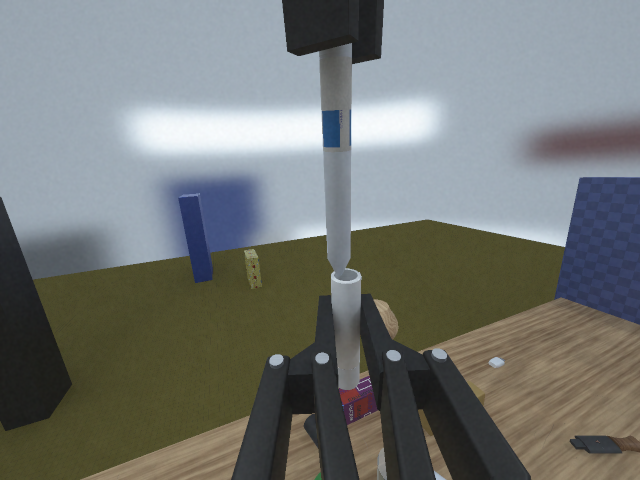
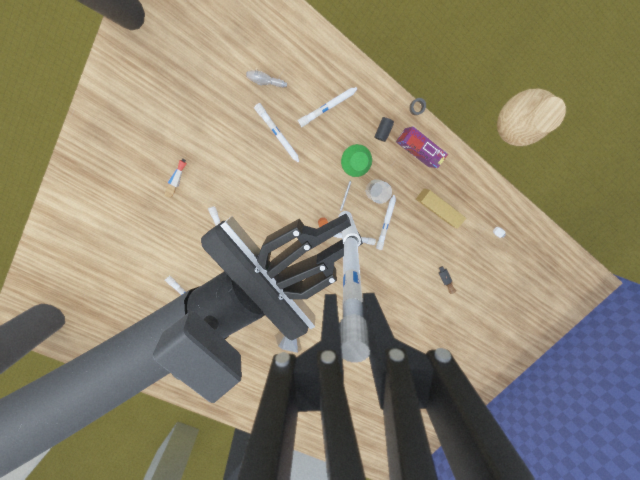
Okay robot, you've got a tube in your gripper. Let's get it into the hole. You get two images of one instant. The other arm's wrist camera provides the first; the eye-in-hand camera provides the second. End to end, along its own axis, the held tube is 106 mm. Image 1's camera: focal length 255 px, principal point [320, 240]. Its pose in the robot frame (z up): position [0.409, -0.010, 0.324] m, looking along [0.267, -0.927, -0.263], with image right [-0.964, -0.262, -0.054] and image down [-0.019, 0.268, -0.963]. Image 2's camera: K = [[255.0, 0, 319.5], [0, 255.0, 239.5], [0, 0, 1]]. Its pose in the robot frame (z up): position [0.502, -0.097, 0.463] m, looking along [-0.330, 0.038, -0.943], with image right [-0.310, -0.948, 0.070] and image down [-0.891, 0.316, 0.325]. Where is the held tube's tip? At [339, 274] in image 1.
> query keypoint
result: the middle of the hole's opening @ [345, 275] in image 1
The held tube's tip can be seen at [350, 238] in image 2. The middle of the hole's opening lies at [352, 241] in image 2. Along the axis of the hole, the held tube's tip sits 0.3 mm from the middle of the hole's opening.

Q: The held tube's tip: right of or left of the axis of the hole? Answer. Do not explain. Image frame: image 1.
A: Left
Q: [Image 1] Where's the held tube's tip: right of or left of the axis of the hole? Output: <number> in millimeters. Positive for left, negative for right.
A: 2.9
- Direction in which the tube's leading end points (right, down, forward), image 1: [0.05, 0.89, 0.45]
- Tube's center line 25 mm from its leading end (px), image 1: [338, 222]
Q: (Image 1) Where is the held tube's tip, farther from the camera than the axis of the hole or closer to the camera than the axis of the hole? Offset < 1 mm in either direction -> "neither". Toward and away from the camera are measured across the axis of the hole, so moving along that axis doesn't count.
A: neither
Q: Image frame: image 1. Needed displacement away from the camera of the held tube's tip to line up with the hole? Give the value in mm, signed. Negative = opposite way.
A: 0.0
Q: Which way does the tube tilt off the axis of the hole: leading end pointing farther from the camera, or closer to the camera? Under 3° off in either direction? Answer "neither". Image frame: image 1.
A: Farther
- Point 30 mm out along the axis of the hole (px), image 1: [345, 208]
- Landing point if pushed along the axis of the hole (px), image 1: [339, 275]
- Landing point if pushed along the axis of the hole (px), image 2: [350, 238]
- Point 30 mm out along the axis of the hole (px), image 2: [357, 259]
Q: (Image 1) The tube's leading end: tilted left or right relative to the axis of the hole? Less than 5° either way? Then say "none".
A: none
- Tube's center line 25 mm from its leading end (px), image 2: [351, 254]
